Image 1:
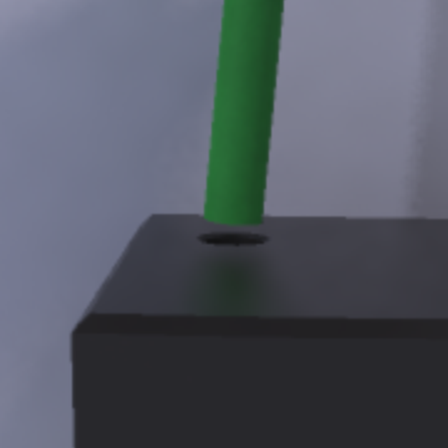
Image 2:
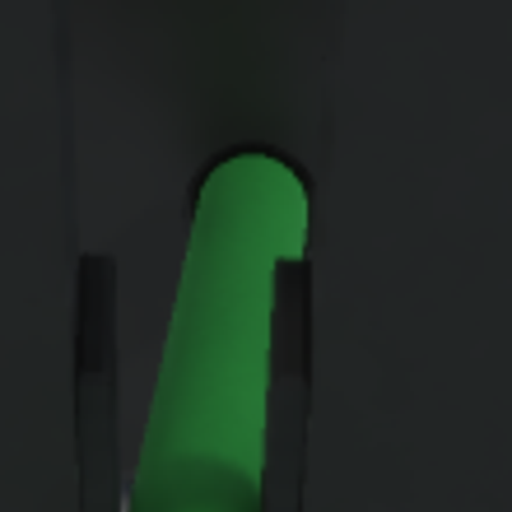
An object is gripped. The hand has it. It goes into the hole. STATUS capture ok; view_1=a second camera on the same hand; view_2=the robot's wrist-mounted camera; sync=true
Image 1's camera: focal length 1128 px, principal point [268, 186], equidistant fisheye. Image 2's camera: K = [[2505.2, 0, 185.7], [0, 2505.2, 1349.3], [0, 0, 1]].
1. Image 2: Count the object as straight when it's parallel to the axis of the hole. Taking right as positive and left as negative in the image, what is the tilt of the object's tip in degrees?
5°
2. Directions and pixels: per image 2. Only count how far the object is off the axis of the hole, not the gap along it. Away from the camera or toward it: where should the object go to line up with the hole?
Away from it
